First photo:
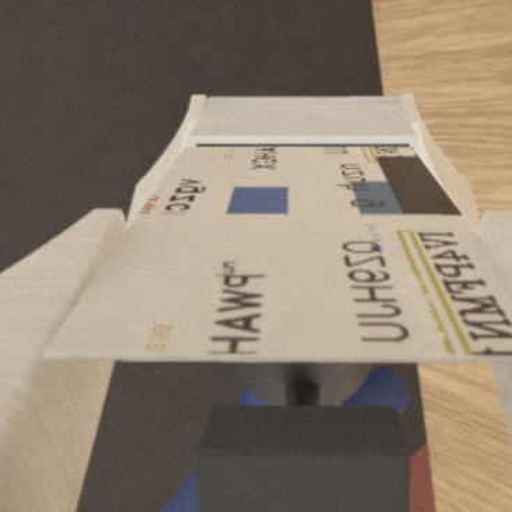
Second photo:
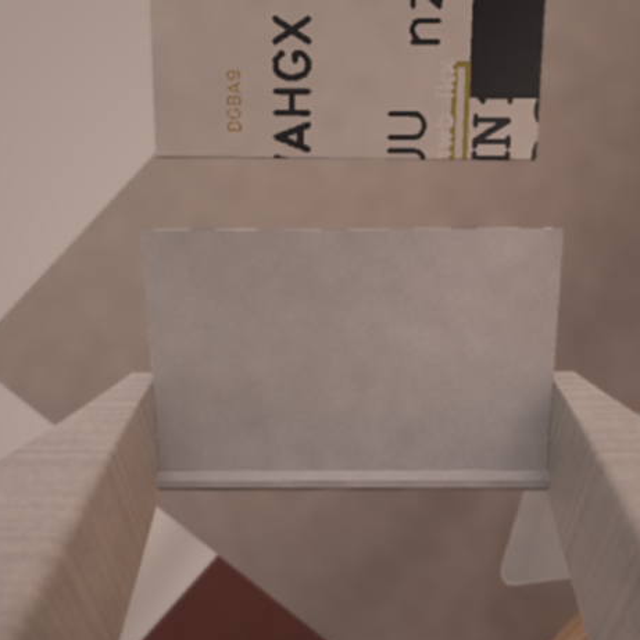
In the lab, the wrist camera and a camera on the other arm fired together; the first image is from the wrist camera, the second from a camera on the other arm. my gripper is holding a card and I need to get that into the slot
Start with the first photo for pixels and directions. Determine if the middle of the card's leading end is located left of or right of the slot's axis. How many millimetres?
Left, 1.0 mm

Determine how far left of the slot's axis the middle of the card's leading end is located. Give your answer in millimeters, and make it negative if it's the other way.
1.0

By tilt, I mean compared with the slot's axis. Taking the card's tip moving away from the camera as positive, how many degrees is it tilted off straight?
2.9°

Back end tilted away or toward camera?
toward

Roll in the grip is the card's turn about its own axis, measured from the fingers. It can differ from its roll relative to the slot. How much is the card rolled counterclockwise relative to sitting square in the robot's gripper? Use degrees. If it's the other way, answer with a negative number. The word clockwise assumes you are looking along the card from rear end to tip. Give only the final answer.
-0.4

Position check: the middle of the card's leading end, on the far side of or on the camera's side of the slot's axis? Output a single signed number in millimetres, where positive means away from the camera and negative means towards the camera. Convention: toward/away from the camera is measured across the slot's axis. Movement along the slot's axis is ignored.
-2.3

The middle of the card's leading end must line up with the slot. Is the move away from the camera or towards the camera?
Away
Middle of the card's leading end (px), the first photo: [298, 148]
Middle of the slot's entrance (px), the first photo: [302, 145]
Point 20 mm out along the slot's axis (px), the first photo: [302, 172]
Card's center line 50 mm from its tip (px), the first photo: [300, 227]
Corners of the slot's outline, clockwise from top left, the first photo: [199, 143], [405, 143], [405, 147], [200, 148]
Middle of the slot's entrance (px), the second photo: [351, 229]
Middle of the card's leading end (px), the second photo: [344, 159]
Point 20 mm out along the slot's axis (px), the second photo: [351, 78]
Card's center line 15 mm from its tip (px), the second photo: [345, 47]
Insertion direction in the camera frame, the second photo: [0.01, 0.98, 0.21]
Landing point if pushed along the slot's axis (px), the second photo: [345, 229]
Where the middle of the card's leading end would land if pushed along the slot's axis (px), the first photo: [298, 137]
